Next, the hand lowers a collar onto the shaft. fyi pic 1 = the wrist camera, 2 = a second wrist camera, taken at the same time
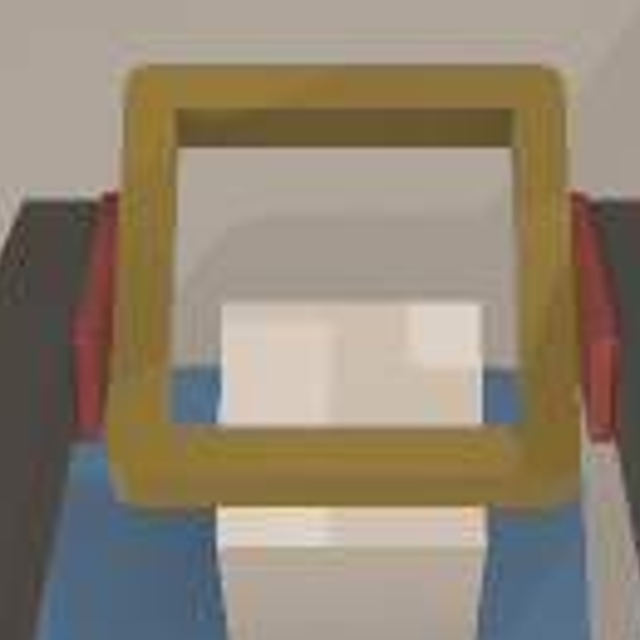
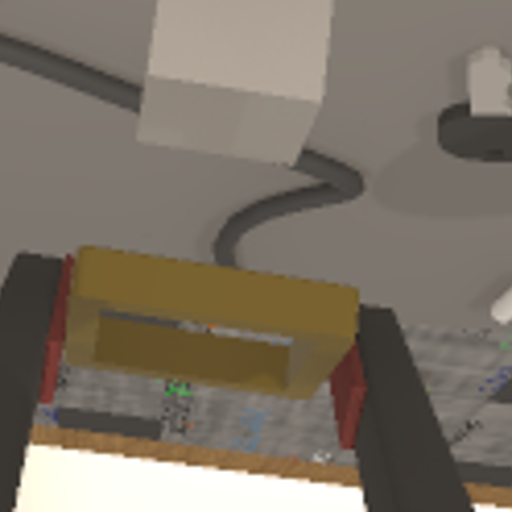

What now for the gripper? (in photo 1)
It's lined up and straight, so push it straight on.
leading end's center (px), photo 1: (344, 298)
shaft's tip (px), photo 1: (351, 421)
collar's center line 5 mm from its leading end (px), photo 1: (344, 268)
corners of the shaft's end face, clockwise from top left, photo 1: (222, 302), (479, 301), (486, 546), (216, 546)
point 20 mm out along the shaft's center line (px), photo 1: (351, 320)
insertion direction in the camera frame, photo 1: [0.00, 0.48, 0.88]
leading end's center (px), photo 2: (205, 304)
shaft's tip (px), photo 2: (224, 122)
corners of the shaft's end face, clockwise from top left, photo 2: (147, 74), (322, 102), (293, 166), (135, 141)
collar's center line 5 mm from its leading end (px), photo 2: (200, 343)
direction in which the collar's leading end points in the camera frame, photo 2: [0.13, -0.94, 0.32]
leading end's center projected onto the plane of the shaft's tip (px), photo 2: (228, 122)
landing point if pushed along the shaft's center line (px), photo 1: (345, 426)
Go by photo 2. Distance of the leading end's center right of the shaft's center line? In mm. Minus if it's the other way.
0.5
